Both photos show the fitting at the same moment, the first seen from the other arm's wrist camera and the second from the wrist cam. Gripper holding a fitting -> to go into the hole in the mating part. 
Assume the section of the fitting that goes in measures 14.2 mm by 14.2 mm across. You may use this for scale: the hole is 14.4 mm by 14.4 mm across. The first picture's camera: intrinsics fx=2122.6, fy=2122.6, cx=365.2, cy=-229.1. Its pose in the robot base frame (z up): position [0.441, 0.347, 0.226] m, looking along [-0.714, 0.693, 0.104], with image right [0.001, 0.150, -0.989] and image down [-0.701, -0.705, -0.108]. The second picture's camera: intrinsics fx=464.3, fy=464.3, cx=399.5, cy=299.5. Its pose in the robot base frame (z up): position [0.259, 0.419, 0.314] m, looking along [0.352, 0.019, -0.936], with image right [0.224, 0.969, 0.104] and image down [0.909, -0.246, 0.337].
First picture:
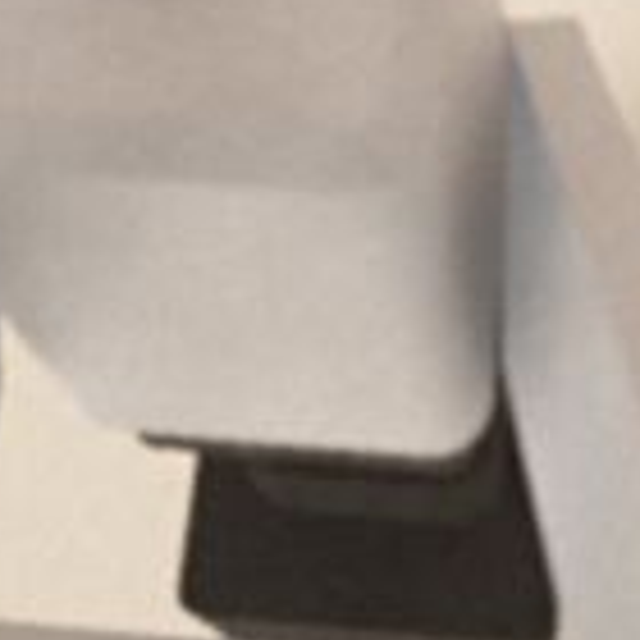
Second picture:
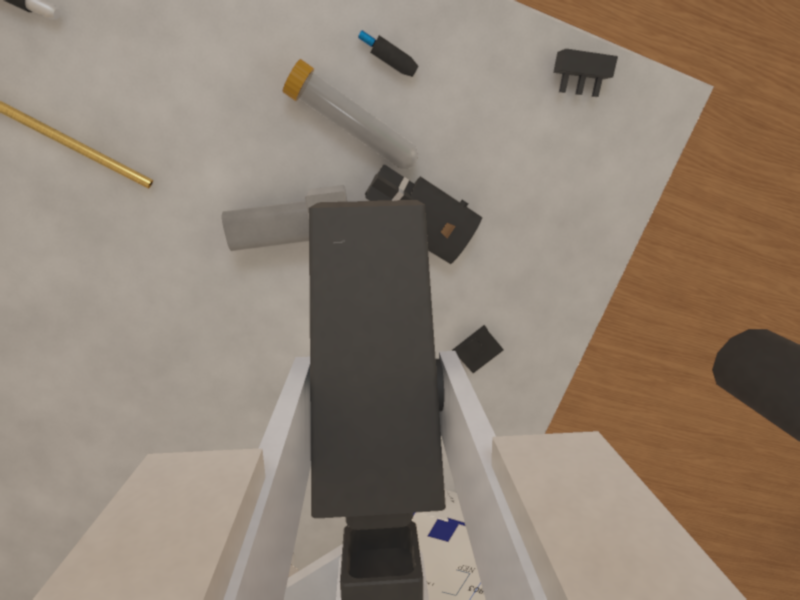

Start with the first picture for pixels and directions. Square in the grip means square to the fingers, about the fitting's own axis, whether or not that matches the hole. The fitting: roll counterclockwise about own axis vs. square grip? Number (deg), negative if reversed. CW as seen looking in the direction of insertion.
0
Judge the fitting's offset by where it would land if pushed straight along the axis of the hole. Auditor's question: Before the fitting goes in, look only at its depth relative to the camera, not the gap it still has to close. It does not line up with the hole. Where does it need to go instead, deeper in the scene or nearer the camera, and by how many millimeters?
Deeper in the scene, 0.8 mm
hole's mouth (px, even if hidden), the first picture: (319, 295)
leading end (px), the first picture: (374, 357)
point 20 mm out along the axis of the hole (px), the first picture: (362, 406)
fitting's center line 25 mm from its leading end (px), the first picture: (415, 476)
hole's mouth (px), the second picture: (380, 549)
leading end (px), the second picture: (379, 505)
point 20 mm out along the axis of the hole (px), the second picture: (378, 470)
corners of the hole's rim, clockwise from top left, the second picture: (349, 527), (410, 523), (416, 574), (346, 579)
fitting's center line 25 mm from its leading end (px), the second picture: (375, 401)
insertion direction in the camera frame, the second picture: [0.02, 0.96, 0.26]
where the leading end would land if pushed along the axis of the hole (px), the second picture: (380, 543)
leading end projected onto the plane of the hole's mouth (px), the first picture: (354, 297)
